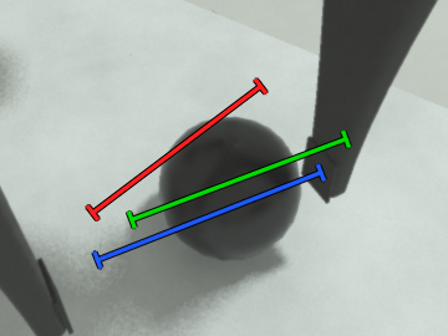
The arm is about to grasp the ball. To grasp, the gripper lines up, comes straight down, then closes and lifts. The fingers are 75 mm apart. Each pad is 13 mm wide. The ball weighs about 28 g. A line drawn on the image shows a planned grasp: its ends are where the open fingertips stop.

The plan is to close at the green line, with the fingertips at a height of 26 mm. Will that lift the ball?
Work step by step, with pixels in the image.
Open fingertips: (131, 219) and (345, 138)
Way in: clear.
The fingers overlap it by 19 mm from their tips.
Width at the pads: 43 mm
Once gripped, the pads press on it about 10° from head-on.
Weight: about 28 g
Center of mass: (229, 187), 1 mm horizontally from the middle of where it's gripped
The pads can hold that.
Answer: Yes.
